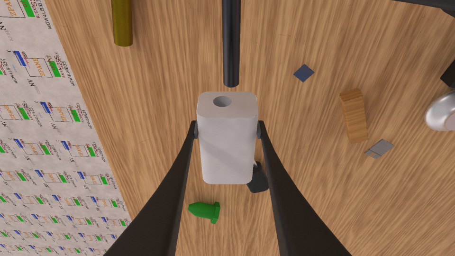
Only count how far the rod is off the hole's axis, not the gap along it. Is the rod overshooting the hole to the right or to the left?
right

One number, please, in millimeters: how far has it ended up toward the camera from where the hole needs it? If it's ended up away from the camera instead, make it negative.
+2.1 mm
